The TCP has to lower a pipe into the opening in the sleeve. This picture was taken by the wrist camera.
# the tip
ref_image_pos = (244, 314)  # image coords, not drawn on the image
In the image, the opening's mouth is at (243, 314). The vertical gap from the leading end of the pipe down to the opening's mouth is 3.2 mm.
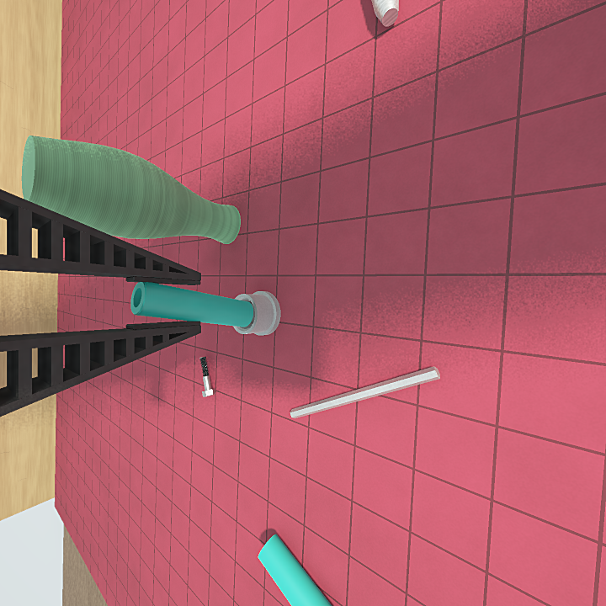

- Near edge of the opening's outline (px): (253, 313)
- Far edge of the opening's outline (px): (233, 314)
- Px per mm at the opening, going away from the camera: 1.2
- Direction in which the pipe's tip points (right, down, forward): [0.63, 0.15, 0.76]
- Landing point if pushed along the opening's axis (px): (249, 314)
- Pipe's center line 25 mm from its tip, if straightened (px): (204, 315)

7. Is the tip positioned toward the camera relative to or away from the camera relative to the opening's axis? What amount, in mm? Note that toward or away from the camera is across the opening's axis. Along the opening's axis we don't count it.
5.2 mm toward
